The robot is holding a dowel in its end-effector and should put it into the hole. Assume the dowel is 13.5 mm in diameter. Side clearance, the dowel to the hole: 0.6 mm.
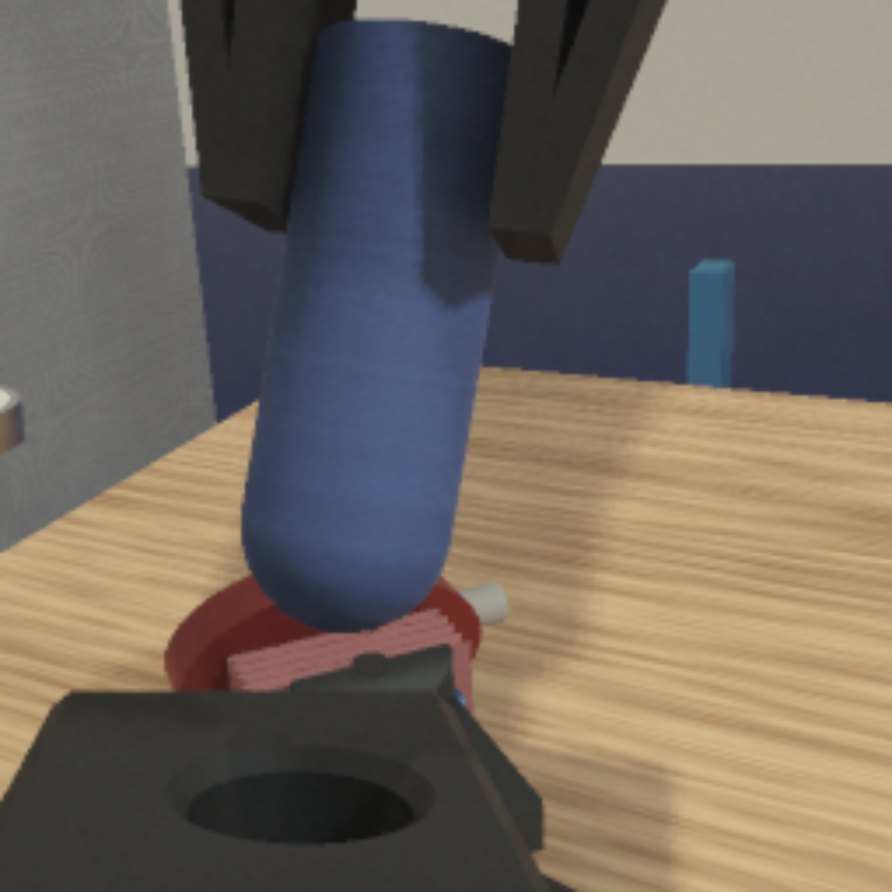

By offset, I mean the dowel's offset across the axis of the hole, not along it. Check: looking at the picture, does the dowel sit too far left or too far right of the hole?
Too far right
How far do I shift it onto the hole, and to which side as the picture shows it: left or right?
2 mm to the left
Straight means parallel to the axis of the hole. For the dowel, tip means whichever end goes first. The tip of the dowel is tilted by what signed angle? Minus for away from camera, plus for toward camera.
+2°
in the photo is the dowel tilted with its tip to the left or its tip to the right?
left
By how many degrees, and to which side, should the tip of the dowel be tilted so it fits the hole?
9° to the right
